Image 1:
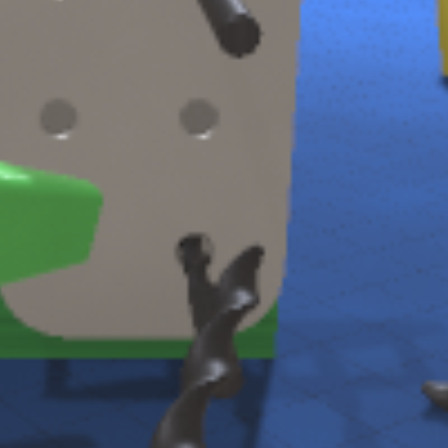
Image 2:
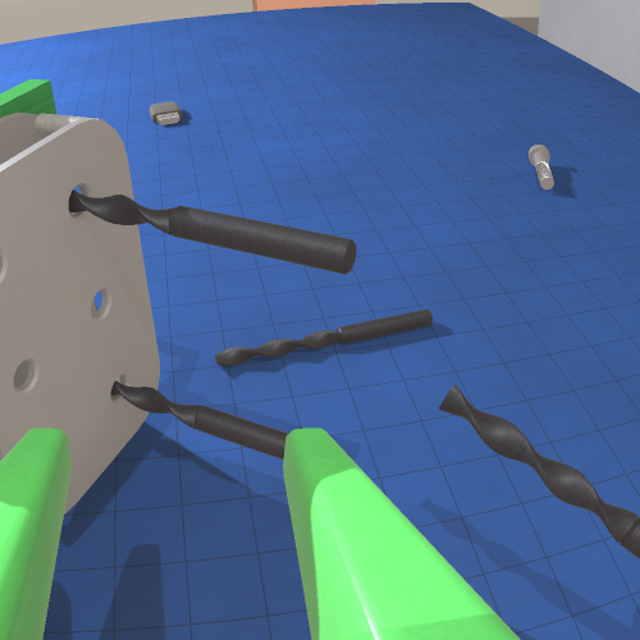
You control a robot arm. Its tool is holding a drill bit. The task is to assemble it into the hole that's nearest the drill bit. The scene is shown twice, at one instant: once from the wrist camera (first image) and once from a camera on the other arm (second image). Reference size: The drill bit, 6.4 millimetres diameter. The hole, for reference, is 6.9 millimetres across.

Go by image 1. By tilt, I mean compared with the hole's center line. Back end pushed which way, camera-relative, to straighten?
Toward the camera.
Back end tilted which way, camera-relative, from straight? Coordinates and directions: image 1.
Away from the camera.
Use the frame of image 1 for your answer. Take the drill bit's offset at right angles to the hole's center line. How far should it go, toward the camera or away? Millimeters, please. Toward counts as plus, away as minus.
-1.1 mm
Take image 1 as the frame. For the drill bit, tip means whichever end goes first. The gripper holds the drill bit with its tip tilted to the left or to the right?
The tip is tilted to the right.
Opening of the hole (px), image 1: (199, 119)
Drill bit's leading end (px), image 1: (250, 261)
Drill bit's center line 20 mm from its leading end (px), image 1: (219, 342)
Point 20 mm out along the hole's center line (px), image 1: (207, 146)
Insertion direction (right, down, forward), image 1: [0.00, -0.37, 0.93]
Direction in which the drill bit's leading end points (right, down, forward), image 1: [0.30, -0.51, 0.80]
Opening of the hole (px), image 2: (101, 304)
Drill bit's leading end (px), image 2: (446, 396)
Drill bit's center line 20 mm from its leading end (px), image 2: (527, 454)
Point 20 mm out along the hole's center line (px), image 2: (171, 325)
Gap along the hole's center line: 83.1 mm
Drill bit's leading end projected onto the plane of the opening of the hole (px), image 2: (101, 300)
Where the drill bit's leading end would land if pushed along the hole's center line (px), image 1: (200, 113)
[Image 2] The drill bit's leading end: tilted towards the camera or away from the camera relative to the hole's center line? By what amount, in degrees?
5° away
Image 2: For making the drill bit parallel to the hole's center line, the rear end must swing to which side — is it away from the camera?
Yes
